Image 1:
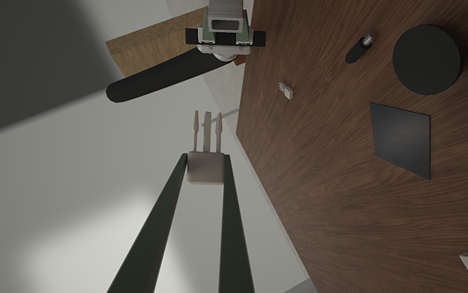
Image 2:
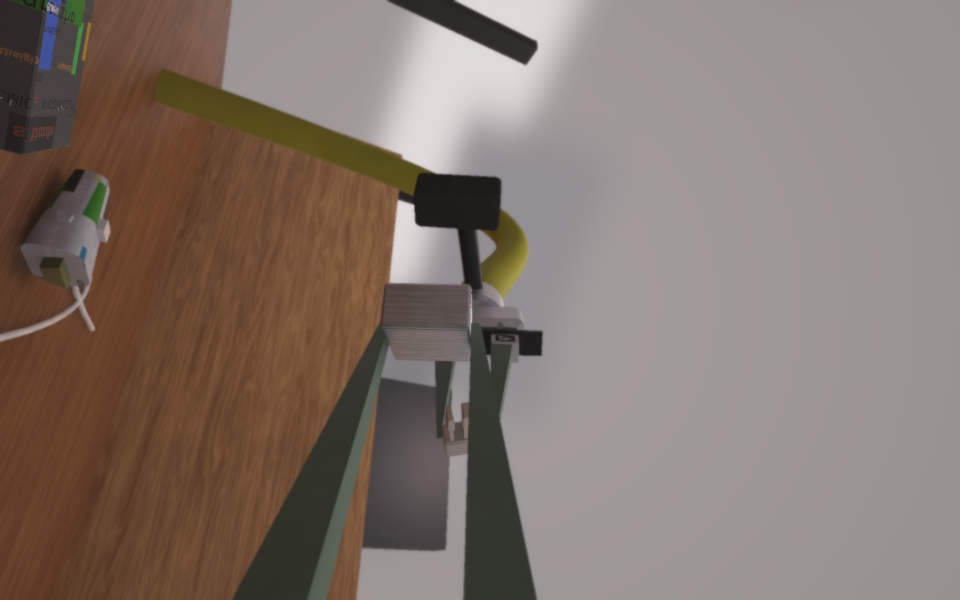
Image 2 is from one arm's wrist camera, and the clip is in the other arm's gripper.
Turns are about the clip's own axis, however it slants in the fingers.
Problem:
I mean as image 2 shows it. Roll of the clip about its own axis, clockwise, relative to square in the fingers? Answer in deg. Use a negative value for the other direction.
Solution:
-11
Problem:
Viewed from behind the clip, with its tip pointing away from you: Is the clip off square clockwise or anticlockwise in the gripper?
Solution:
Clockwise
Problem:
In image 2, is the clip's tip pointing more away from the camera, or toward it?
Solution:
Toward
